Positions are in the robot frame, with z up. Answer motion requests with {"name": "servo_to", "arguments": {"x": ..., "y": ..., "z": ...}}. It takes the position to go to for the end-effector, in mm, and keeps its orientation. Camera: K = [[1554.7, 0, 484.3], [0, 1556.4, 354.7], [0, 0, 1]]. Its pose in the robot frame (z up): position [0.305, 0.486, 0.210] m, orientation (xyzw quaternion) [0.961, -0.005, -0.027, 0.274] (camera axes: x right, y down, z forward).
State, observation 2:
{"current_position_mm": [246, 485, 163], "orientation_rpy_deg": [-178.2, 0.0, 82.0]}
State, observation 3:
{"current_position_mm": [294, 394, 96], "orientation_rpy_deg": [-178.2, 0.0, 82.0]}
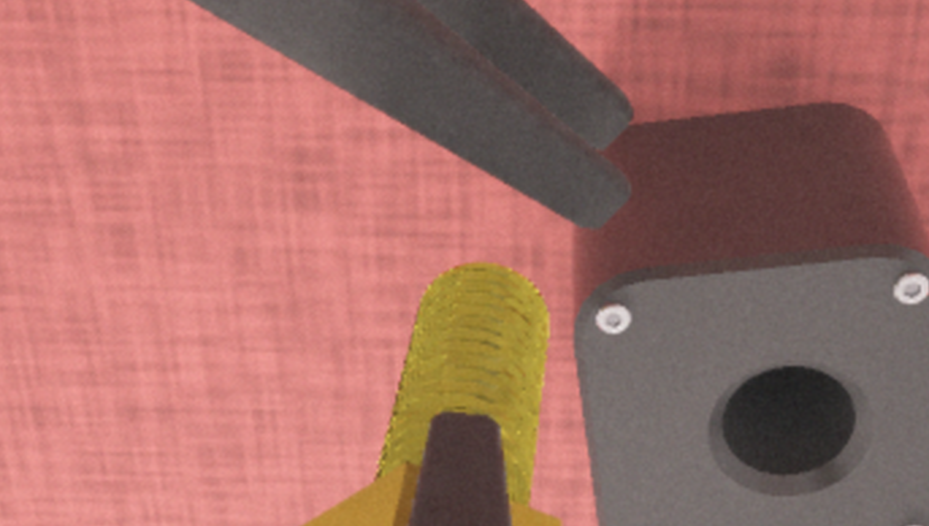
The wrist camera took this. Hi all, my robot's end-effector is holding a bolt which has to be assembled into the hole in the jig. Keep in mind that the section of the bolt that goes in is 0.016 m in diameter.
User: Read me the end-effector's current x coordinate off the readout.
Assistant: 294

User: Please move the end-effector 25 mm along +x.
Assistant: {"name": "servo_to", "arguments": {"x": 319, "y": 394, "z": 96}}

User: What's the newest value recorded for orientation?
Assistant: [-178.2, 0.0, 82.0]

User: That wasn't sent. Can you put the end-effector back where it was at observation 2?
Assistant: {"name": "servo_to", "arguments": {"x": 246, "y": 485, "z": 163}}

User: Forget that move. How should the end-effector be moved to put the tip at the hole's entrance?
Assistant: {"name": "servo_to", "arguments": {"x": 332, "y": 372, "z": 87}}
